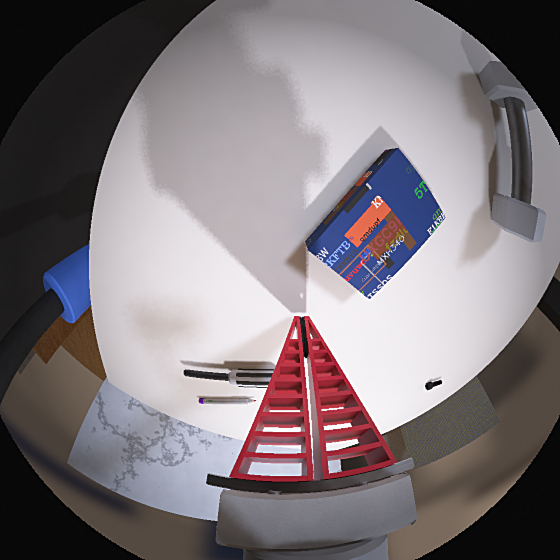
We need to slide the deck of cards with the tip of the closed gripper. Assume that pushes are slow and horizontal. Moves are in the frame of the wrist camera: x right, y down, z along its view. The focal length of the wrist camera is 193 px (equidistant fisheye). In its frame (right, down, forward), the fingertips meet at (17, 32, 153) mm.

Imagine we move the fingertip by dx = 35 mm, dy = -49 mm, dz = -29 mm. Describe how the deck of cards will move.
It slides along with almost no turn.
